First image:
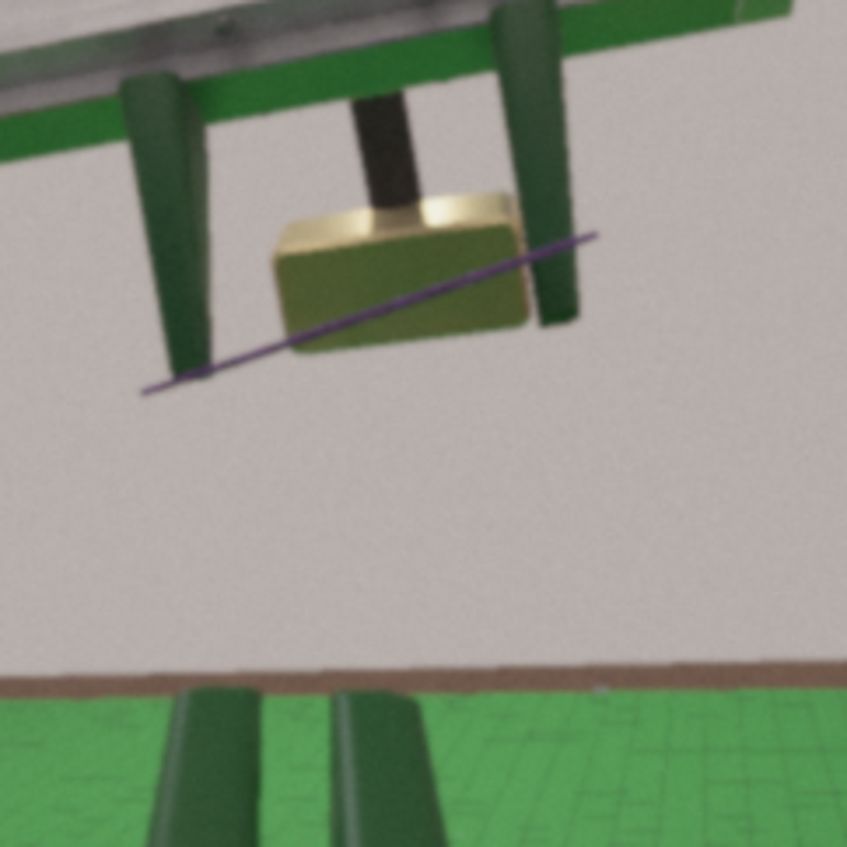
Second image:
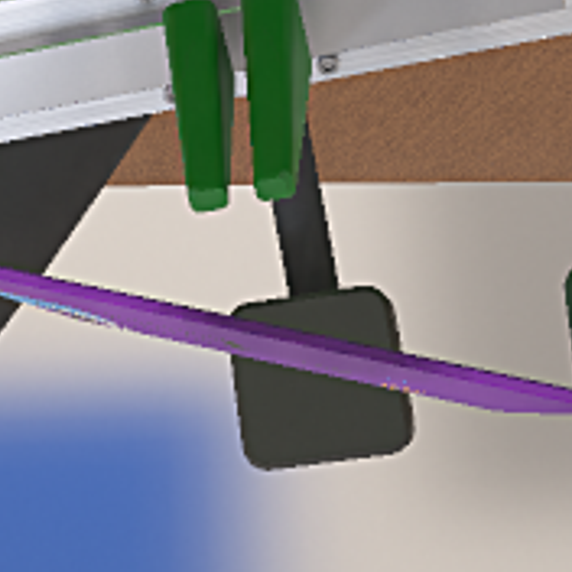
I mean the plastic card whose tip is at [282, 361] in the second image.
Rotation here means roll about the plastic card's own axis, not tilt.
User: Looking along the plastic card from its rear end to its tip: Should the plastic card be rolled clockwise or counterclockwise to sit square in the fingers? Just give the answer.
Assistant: counterclockwise
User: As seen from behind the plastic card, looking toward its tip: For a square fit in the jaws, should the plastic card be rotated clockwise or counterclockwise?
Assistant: counterclockwise
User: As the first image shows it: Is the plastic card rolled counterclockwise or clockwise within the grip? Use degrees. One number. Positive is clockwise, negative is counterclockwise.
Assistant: -10
